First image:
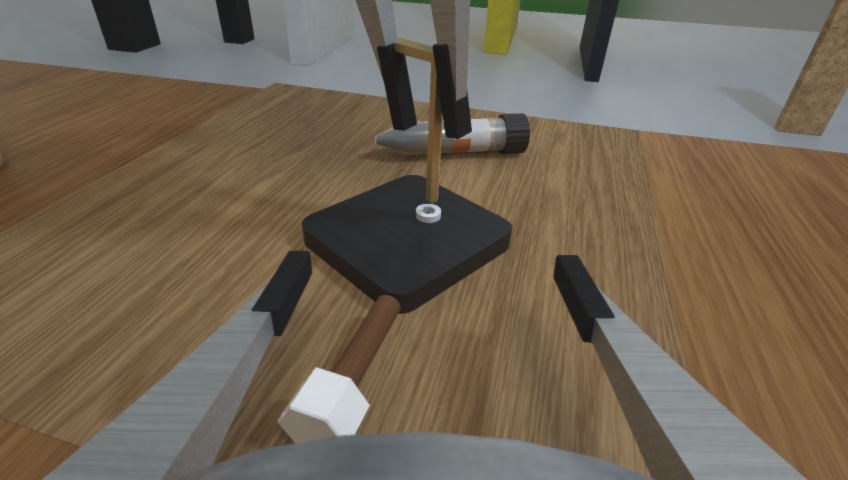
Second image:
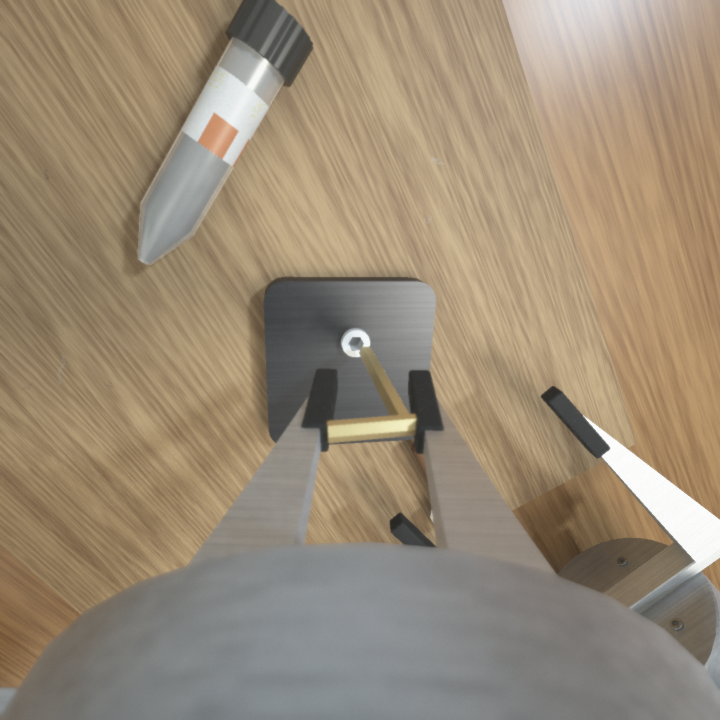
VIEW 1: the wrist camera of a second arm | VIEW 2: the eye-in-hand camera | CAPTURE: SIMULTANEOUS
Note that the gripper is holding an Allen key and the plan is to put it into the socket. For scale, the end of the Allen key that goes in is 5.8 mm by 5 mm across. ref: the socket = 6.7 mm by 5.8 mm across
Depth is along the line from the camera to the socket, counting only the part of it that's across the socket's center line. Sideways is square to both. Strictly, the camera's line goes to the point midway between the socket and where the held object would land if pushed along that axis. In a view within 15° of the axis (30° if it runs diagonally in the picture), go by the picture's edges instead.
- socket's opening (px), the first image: (428, 210)
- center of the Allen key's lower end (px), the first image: (431, 199)
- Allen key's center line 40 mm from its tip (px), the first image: (436, 110)
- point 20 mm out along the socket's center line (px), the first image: (430, 170)
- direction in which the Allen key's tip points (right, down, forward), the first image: [-0.03, 0.81, 0.58]
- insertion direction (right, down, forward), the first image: [-0.03, 0.81, 0.58]
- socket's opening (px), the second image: (356, 343)
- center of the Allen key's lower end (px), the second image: (365, 352)
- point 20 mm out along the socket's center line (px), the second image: (364, 361)
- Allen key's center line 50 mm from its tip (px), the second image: (396, 408)
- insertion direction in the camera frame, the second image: [-0.17, -0.34, 0.92]
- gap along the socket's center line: 7.1 mm
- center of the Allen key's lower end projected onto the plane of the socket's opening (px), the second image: (362, 346)
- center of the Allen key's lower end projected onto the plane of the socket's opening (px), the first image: (431, 213)

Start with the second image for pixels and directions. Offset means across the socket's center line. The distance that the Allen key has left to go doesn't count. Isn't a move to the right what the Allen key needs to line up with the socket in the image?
No

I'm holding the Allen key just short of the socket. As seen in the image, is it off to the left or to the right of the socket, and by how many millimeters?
To the right, 1.9 mm

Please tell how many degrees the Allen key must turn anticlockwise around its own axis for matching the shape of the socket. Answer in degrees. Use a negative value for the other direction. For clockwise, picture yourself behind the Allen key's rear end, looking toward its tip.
-2.2

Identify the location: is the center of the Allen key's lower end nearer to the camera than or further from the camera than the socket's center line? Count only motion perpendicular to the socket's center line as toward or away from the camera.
further

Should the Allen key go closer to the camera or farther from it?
Closer

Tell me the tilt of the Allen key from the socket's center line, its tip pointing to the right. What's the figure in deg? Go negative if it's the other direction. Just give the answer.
0.0
